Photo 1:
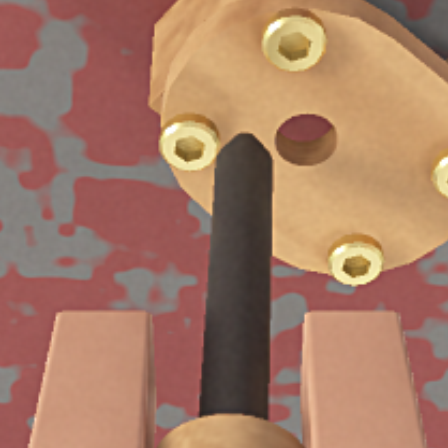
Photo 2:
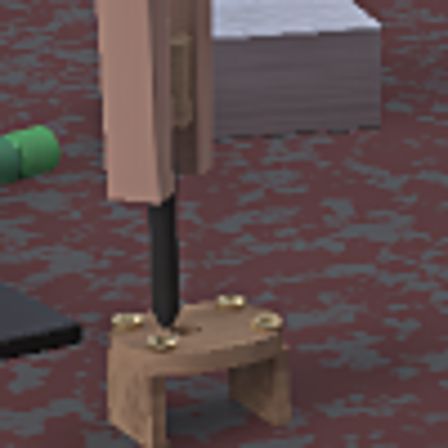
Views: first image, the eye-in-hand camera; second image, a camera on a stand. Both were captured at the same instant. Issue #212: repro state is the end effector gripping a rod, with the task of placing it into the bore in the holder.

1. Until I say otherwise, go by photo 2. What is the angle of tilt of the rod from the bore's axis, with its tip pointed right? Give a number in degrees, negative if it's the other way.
0

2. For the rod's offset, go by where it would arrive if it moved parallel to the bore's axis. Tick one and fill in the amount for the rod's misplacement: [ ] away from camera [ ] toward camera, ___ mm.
Toward camera, 4.7 mm

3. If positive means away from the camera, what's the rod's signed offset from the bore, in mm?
-4.7 mm

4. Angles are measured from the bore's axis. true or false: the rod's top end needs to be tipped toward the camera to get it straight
false

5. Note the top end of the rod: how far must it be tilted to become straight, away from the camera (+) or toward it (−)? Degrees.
2°

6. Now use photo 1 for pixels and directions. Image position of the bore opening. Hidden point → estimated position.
[306, 140]

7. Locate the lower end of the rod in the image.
[245, 143]

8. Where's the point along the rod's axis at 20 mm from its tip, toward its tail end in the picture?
[239, 291]

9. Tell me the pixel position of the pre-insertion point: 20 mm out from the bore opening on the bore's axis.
[316, 283]

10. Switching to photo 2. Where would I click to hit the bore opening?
[185, 329]

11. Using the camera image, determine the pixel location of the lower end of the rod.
[166, 326]

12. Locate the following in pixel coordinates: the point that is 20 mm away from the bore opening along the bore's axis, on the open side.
[183, 225]

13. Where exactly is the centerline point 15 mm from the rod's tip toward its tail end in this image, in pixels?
[164, 248]

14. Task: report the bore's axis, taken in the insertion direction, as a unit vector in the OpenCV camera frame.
[0.03, 0.96, 0.29]

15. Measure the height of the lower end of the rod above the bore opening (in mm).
2.3

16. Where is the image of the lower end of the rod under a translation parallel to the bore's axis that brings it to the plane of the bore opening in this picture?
[166, 338]

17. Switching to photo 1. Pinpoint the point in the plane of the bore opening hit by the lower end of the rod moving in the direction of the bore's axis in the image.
[244, 127]
